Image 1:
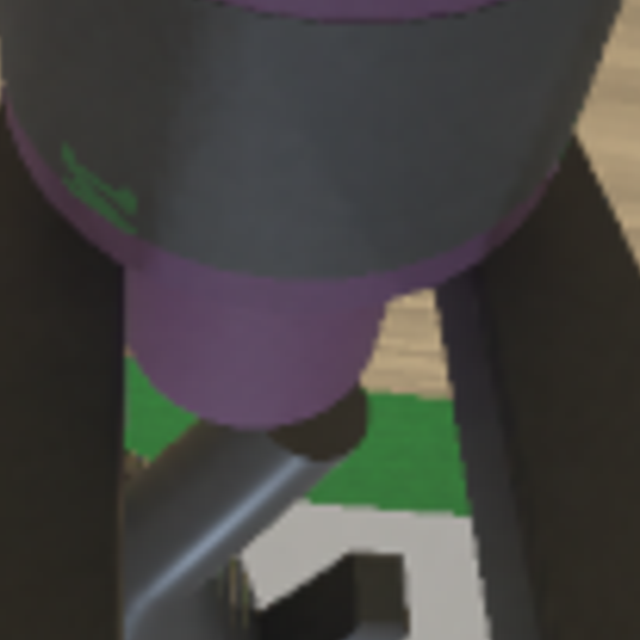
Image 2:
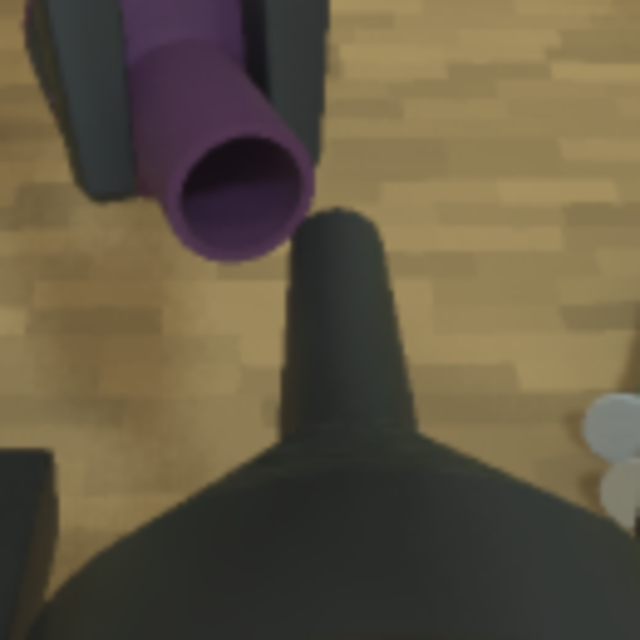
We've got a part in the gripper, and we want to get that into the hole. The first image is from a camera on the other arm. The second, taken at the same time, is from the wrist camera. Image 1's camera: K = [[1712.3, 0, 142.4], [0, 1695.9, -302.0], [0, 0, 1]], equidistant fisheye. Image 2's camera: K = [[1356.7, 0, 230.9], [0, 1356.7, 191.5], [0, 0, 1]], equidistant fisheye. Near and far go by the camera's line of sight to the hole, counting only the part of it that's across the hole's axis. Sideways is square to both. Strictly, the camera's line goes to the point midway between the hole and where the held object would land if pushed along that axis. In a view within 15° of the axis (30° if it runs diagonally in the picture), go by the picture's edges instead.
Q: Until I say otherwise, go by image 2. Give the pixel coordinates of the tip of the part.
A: (336, 249)

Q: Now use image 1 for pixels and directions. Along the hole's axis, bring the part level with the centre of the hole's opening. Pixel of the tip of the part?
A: (333, 314)

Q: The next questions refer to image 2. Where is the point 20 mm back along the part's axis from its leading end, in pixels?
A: (345, 387)

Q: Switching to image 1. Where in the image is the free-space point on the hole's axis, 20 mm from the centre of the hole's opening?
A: (230, 448)

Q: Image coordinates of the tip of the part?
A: (312, 402)

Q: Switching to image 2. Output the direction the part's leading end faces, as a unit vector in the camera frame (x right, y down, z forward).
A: [0.03, -0.47, 0.88]

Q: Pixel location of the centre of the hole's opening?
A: (242, 194)

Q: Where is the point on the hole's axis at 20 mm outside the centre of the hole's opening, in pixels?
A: (316, 305)

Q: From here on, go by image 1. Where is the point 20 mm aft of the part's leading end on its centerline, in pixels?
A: (195, 507)

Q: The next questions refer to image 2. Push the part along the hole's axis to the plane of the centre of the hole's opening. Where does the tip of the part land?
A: (289, 186)

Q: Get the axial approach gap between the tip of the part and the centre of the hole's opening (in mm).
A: 12.3

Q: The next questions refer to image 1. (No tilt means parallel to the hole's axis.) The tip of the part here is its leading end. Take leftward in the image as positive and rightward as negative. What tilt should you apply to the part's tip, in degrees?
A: 18°

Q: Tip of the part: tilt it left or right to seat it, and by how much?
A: Left by 18°

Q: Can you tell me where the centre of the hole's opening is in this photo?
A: (251, 313)
